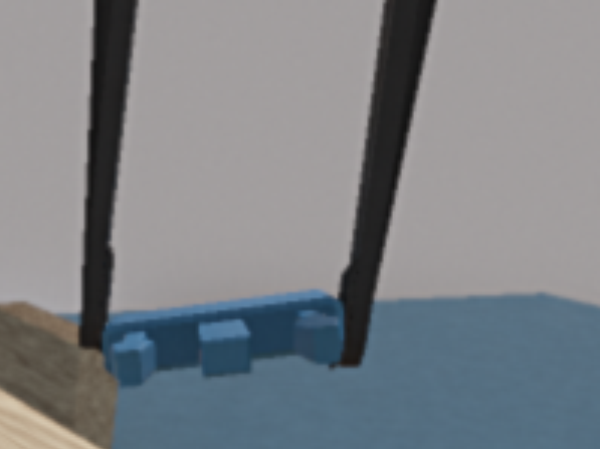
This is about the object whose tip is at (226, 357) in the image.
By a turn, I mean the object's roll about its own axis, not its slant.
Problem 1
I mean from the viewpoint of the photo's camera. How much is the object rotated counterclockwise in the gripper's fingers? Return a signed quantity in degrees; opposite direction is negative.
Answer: 11

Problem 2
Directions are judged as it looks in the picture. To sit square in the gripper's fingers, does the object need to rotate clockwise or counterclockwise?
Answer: clockwise
